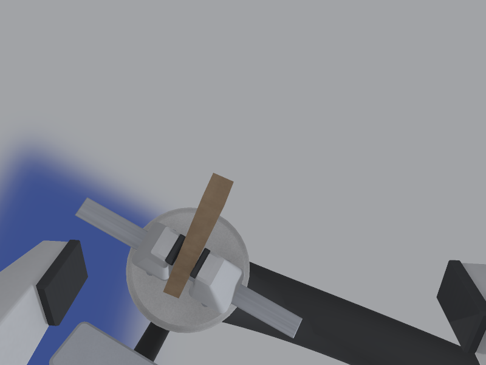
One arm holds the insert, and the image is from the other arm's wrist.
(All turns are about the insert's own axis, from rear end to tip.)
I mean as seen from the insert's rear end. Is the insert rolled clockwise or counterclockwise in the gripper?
Clockwise

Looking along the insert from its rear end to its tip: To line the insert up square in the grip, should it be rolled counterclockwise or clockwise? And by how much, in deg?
Counterclockwise, 7 deg

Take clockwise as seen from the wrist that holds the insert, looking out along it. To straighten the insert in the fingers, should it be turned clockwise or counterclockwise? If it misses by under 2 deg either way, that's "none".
Counterclockwise

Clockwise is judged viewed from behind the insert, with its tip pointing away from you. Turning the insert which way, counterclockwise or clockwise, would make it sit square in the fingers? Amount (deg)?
Counterclockwise, 7 deg
